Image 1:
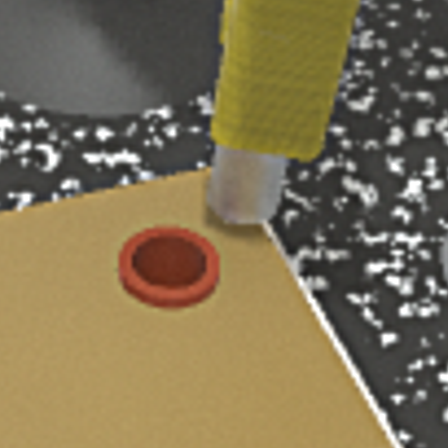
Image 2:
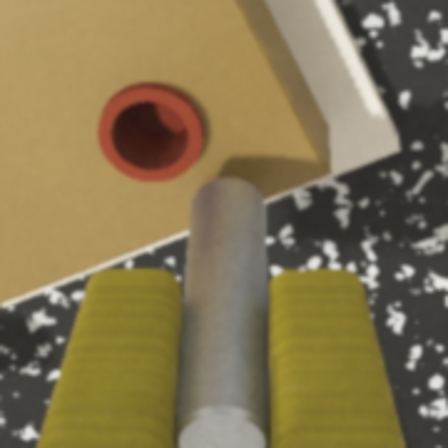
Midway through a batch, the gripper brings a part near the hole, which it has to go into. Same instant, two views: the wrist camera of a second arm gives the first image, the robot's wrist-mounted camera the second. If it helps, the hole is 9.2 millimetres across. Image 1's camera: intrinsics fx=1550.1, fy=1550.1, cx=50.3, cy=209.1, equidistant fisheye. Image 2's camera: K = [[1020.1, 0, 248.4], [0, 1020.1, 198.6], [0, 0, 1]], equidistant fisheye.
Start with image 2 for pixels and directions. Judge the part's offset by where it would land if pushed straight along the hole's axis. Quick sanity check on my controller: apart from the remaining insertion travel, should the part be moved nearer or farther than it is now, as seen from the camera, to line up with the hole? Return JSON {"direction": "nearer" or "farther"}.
{"direction": "nearer"}
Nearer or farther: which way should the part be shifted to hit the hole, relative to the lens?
Nearer
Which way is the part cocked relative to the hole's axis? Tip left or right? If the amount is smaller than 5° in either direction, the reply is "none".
none
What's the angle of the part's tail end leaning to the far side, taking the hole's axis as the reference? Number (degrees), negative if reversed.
3
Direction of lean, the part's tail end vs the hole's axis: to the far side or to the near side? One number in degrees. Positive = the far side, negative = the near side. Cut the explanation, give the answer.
3
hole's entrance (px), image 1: (169, 261)
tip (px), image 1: (241, 203)
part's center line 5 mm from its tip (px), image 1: (247, 173)
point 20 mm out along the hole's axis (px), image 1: (180, 136)
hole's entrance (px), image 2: (149, 136)
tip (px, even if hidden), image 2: (228, 206)
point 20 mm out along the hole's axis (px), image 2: (124, 228)
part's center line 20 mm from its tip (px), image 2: (225, 317)
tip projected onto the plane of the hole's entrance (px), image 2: (229, 196)
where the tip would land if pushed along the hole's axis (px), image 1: (239, 216)
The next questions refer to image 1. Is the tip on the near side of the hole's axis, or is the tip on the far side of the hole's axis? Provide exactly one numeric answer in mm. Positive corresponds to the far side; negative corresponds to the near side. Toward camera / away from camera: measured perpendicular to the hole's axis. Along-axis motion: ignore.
9.4
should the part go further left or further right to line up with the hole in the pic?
further left
